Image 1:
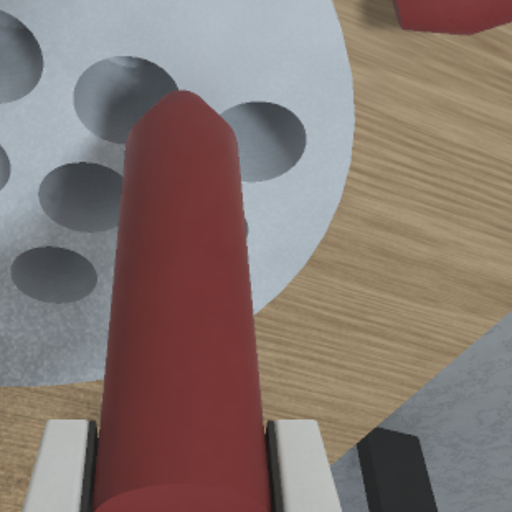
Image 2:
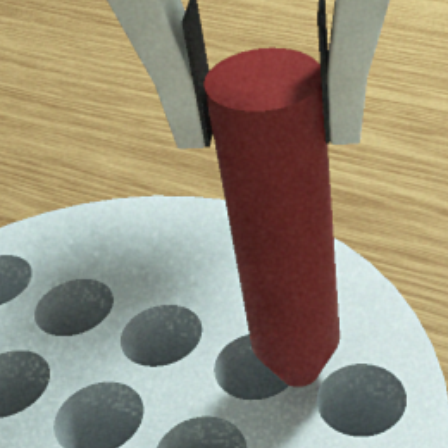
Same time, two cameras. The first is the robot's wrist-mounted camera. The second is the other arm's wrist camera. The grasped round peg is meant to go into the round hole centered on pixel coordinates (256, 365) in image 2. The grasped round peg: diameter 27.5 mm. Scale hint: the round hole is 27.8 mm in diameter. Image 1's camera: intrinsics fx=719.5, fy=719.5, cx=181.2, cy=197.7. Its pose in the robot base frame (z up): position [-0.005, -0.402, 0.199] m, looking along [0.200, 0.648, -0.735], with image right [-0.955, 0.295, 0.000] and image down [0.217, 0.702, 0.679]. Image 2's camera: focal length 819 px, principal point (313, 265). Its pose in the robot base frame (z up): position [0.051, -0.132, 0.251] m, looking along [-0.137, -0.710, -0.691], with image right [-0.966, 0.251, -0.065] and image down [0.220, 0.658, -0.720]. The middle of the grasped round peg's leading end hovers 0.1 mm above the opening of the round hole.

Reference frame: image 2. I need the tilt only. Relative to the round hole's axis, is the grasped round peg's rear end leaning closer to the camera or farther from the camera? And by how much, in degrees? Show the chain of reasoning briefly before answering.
If it were straight, the grasped round peg would be seen about 39° from end-on
It's seen about 39° from end-on
Its rear end leans 39 - 39 = 0°
Answer: 0 deg
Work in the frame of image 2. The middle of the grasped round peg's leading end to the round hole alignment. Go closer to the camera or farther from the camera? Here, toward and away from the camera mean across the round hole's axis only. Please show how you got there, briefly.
Image 2: tip at (299, 370), round hole at (256, 365)
Image 1: tip at (181, 110), round hole at (127, 102)
Let g be the gap along the axis, d the offset away from image 2's camera, and s the offset to the right in image 2
s ≈ 13.3 mm
In image 2 it looks -4.2 mm out along the axis: 0.64 g + 0.77 d - 0.03 s = -4.2
In image 1 it looks 0.6 mm out along the axis: 0.58 g - 0.77 d - 0.26 s = 0.6
Solving: g = 0.2 mm, d = -5.1 mm
Answer: Farther
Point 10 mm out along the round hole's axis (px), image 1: (124, 126)
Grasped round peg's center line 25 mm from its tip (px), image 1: (181, 173)
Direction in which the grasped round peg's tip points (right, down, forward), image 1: [0.00, -0.68, 0.73]
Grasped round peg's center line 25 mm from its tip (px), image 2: (293, 317)
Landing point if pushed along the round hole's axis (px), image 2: (299, 371)
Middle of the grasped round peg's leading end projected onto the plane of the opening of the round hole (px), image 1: (181, 110)
